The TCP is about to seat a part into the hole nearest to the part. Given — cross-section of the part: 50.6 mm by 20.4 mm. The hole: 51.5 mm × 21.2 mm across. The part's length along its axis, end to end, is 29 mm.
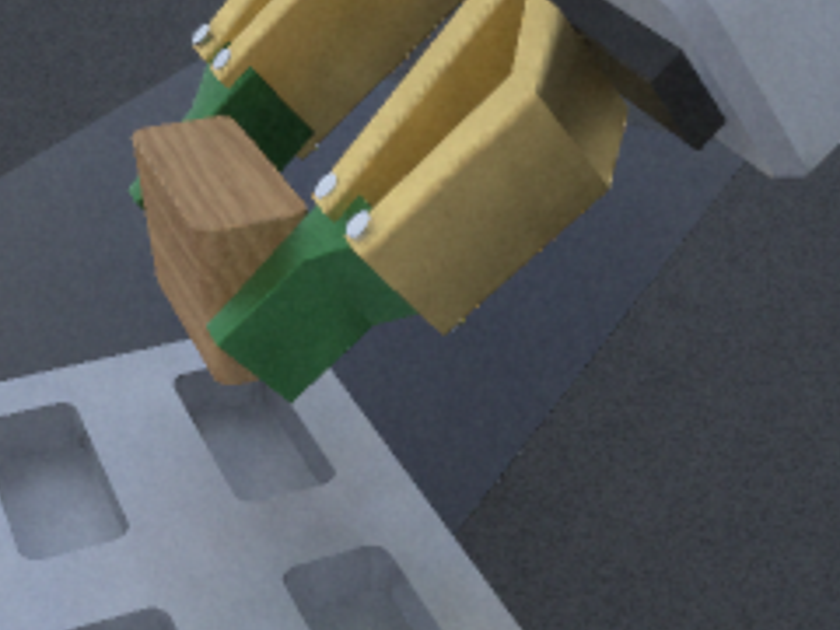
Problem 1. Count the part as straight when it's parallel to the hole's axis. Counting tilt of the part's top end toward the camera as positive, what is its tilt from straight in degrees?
-2°
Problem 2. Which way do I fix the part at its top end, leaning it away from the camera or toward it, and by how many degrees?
Toward the camera, 2°
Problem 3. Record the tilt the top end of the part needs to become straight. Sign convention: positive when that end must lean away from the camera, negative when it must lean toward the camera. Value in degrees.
-2°
